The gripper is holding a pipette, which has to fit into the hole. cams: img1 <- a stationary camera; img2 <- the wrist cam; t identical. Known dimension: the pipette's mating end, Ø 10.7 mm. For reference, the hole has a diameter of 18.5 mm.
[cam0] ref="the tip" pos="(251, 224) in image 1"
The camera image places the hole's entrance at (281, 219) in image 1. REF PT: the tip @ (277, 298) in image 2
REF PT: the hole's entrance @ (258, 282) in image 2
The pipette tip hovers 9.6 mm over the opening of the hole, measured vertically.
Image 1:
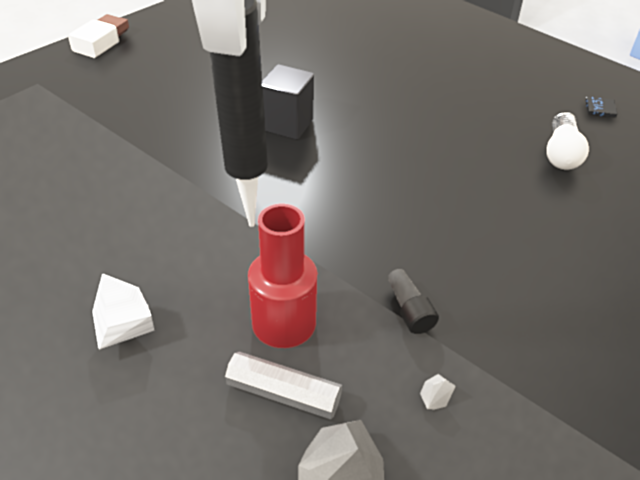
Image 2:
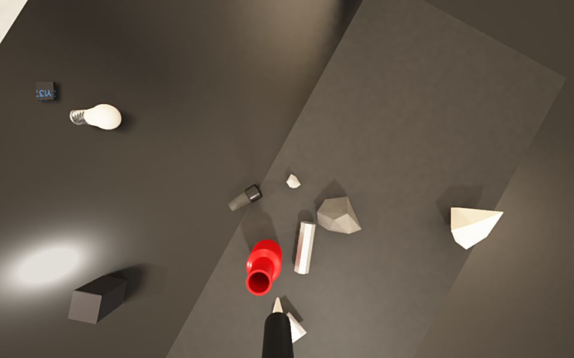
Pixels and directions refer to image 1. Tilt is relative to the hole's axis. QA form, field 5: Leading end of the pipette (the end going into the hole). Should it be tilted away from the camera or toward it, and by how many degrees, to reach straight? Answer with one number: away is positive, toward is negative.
-2°
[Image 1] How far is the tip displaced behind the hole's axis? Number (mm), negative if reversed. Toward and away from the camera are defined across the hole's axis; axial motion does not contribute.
-13.3
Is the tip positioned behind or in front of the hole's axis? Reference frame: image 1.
In front
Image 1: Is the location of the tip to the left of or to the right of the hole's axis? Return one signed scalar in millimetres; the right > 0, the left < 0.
-13.7
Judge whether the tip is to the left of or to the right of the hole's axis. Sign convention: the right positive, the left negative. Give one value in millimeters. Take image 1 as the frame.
-13.7
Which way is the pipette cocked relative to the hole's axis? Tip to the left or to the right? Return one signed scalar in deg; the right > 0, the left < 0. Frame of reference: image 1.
1
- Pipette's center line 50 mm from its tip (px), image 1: (243, 136)
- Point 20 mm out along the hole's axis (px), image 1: (280, 186)
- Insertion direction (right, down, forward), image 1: [-0.02, 0.71, 0.71]
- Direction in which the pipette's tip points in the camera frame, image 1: [-0.01, 0.68, 0.73]
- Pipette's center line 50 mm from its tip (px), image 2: (277, 339)
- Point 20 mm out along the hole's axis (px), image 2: (255, 293)
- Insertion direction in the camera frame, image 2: [0.00, 0.00, 1.00]
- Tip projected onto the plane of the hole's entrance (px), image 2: (278, 293)
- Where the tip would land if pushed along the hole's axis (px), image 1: (252, 240)
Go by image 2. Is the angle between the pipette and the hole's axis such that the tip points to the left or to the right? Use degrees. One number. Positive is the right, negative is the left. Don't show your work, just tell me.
-3
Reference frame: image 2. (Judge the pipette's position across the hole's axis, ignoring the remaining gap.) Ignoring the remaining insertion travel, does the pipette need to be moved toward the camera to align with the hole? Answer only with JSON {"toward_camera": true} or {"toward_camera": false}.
{"toward_camera": true}
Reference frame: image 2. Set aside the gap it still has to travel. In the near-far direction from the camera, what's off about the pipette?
It's too far from the camera.
